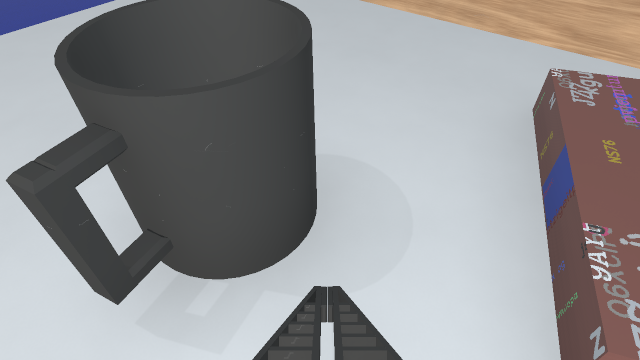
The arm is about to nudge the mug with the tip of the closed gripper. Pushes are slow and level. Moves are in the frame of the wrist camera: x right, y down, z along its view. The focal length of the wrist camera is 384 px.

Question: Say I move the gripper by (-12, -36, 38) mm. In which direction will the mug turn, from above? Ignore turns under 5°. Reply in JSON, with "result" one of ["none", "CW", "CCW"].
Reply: {"result": "CCW"}

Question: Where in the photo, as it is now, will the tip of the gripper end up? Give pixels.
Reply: (300, 193)

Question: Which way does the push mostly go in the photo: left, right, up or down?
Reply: up
